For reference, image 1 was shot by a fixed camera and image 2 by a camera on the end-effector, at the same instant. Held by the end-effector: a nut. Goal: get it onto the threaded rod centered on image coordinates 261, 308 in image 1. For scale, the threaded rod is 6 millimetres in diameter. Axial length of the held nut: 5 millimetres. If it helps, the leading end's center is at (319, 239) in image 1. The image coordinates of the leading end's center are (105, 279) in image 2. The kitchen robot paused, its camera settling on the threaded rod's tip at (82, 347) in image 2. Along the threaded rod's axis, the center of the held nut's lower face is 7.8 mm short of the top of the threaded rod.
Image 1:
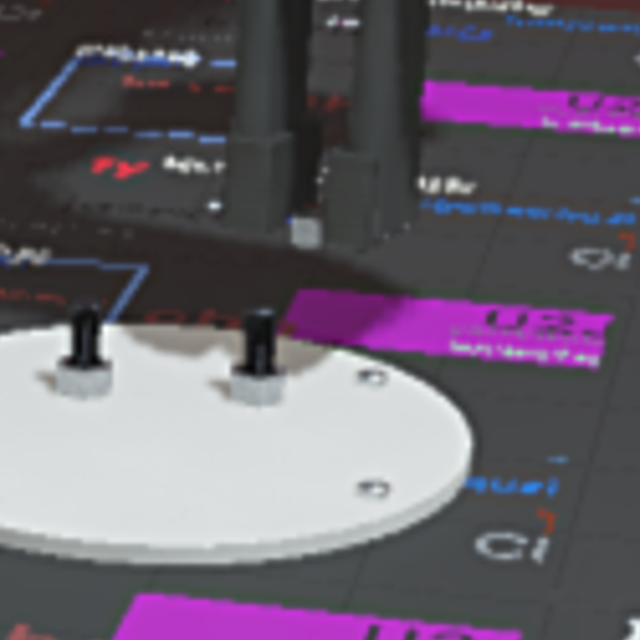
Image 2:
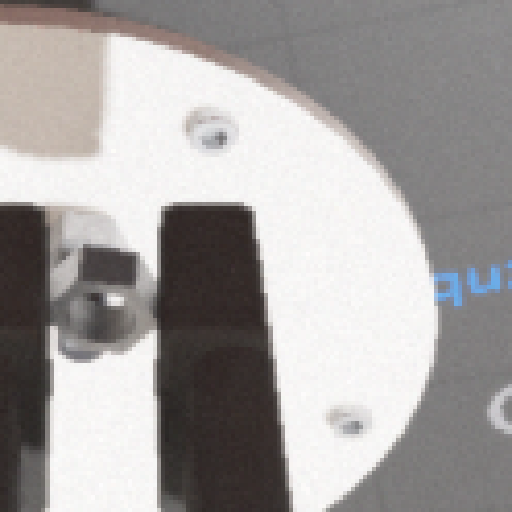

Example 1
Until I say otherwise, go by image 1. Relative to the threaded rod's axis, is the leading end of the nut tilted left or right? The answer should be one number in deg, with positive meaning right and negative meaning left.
4
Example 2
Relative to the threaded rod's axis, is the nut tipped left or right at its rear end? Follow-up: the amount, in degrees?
Left, 4°
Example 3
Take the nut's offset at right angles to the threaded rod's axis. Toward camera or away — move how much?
16.4 mm toward the camera.
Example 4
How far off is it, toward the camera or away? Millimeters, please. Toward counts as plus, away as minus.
-16.4 mm
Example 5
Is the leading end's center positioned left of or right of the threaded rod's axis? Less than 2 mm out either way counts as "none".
Right
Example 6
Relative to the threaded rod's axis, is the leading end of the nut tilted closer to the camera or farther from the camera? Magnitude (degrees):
Closer, 2°
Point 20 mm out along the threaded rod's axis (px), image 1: (265, 199)
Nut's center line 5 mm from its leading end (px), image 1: (318, 212)
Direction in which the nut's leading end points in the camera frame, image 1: [0.06, 0.94, 0.33]
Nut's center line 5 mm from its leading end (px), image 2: (101, 317)
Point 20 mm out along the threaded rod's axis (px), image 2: (79, 500)
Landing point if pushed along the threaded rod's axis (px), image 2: (105, 224)
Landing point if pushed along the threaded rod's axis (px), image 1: (317, 281)
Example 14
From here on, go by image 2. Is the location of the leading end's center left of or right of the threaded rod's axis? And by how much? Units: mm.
Right, 2.4 mm
